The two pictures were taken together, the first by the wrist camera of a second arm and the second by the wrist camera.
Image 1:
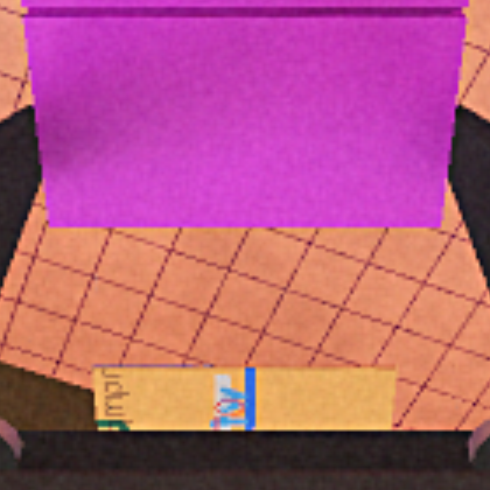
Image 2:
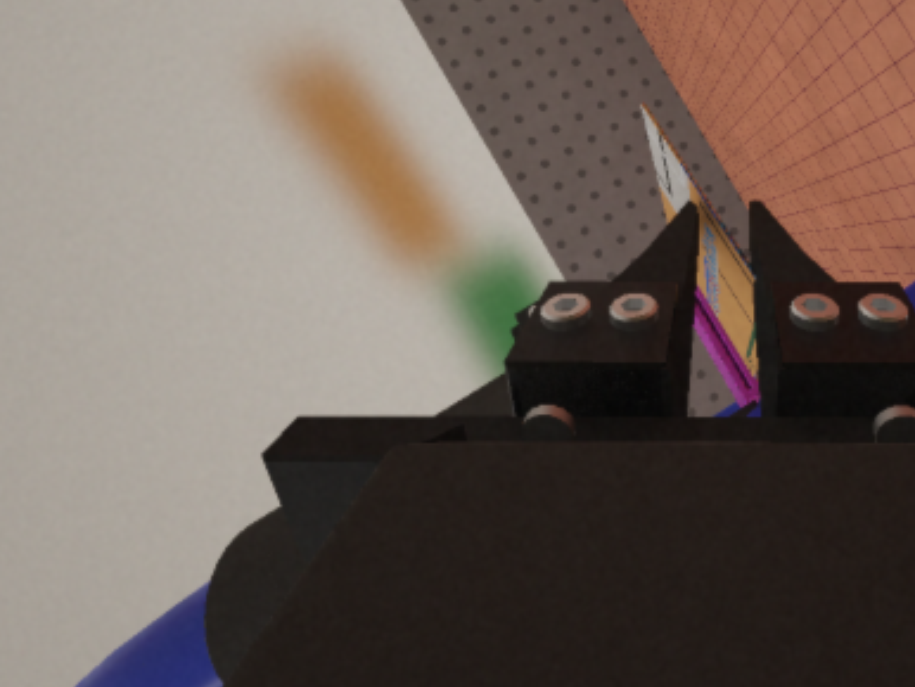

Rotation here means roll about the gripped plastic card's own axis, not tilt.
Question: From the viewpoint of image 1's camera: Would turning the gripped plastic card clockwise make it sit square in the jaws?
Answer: No
